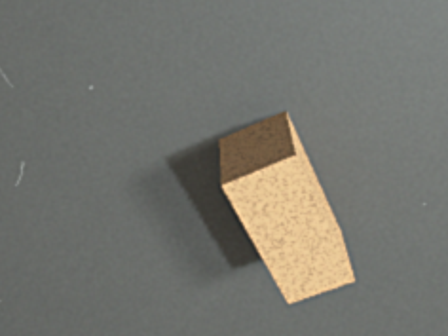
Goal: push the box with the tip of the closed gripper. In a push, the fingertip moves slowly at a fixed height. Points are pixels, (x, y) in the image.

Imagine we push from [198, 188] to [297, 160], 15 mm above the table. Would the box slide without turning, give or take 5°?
No
